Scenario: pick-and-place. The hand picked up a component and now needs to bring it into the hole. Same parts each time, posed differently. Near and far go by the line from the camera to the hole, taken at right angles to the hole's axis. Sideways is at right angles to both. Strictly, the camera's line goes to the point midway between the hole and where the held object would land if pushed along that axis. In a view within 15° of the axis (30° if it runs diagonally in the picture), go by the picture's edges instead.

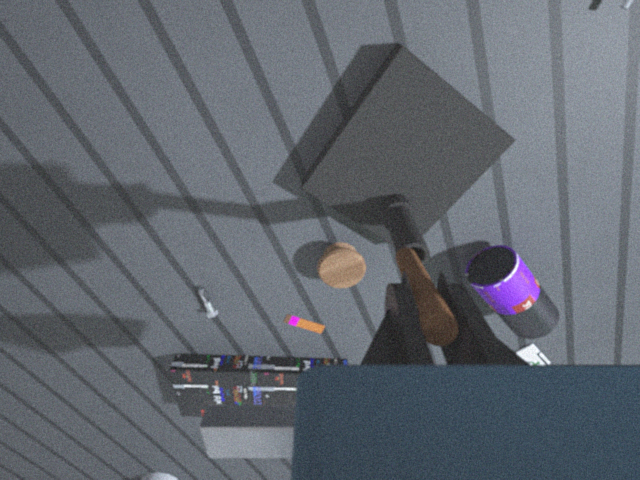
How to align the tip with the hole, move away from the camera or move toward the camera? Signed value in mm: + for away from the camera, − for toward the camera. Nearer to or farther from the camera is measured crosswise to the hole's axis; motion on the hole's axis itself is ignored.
+2.9

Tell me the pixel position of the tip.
[405, 257]

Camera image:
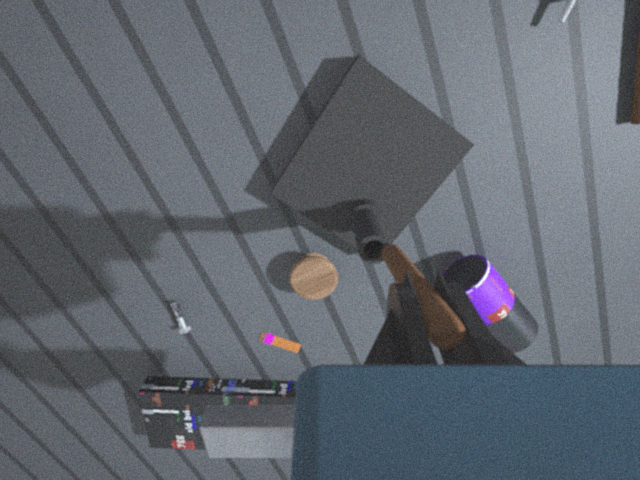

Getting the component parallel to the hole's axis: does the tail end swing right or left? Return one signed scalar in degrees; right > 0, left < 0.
-4

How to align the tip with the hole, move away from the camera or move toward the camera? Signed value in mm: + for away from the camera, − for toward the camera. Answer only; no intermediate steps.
-3.1

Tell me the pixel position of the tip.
[391, 253]

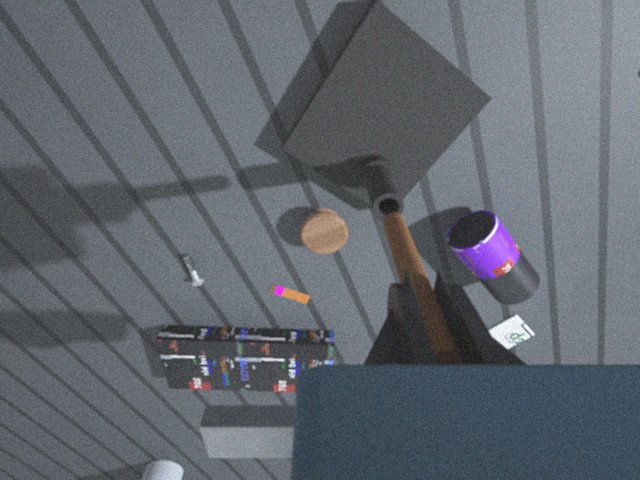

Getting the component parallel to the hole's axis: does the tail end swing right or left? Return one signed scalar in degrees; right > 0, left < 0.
0

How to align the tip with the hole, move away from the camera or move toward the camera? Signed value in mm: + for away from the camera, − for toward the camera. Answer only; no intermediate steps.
0.0

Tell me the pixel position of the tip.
[393, 221]

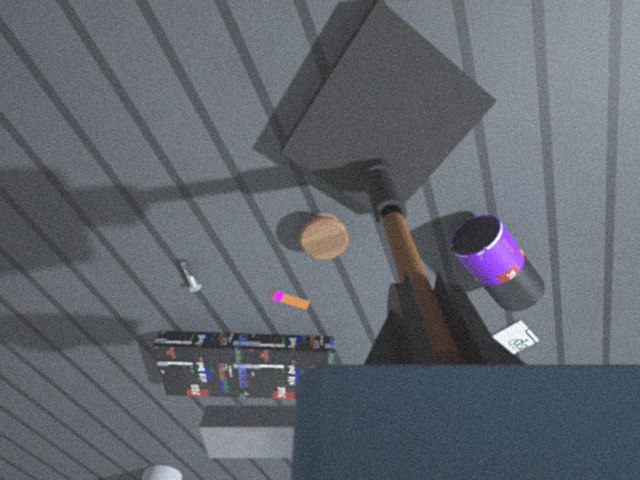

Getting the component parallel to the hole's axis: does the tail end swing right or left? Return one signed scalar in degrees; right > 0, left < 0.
0

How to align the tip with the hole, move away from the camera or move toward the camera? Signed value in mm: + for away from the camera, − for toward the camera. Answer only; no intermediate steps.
0.0

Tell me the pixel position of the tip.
[393, 221]

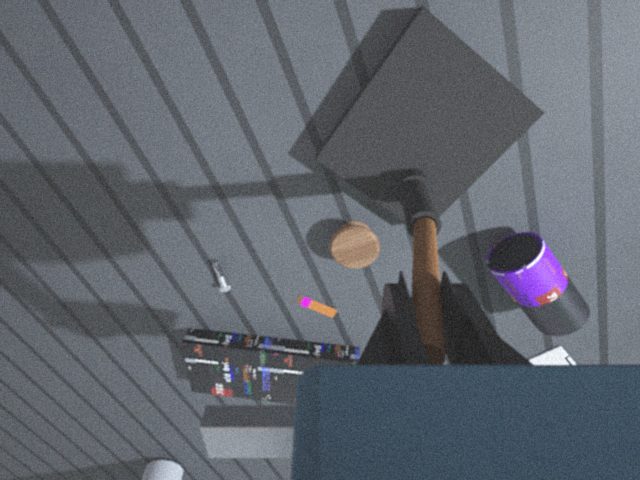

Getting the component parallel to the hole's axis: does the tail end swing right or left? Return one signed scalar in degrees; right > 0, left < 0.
+7

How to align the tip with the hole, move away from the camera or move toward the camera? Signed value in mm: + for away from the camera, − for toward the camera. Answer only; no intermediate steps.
+0.1

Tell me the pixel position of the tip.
[424, 227]

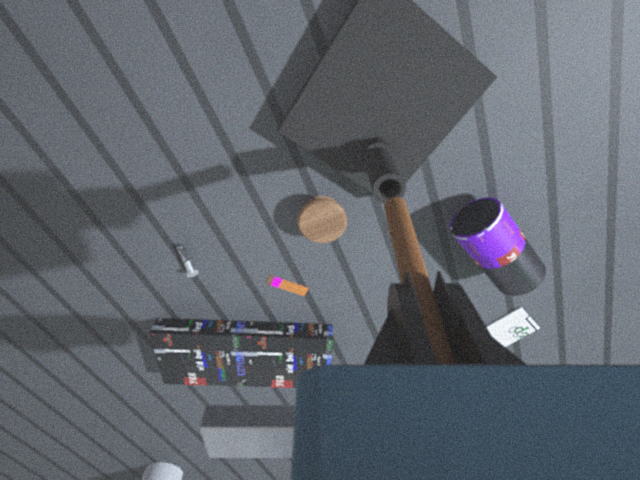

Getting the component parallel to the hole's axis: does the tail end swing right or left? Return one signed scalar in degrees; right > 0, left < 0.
+4

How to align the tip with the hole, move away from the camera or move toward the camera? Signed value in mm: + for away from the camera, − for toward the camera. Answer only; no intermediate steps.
-2.6

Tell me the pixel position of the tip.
[394, 205]

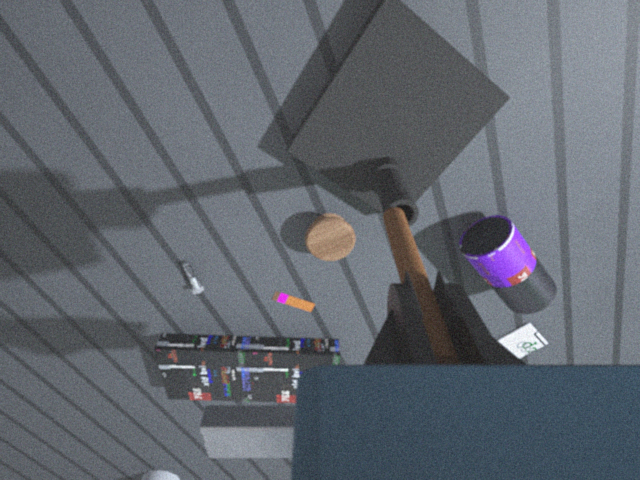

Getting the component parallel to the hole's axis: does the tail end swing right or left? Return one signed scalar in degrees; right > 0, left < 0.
+1

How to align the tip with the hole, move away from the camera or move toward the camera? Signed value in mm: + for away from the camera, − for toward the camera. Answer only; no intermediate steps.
+1.7

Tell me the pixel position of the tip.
[393, 216]

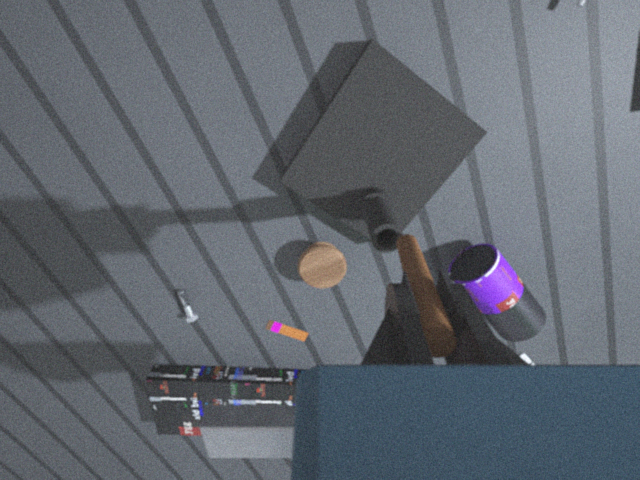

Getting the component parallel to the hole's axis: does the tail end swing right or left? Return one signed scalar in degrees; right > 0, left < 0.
+3

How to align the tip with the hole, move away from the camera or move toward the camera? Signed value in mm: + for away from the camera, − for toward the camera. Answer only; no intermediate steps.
-4.1

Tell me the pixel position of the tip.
[406, 243]
